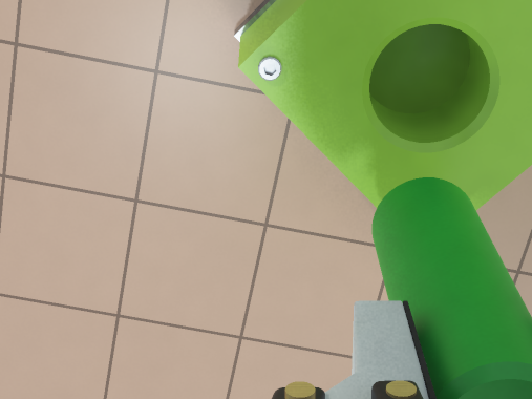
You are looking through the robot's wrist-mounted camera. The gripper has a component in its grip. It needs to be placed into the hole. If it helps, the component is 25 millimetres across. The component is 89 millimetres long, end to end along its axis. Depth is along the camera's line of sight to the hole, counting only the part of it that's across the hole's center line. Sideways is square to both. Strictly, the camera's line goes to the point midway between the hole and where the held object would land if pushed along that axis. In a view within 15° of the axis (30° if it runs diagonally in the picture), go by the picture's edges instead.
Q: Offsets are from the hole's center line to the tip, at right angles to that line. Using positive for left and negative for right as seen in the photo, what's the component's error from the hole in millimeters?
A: +15 mm

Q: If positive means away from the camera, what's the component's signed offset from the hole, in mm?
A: +24 mm

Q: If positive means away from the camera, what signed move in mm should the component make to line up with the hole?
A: -24 mm
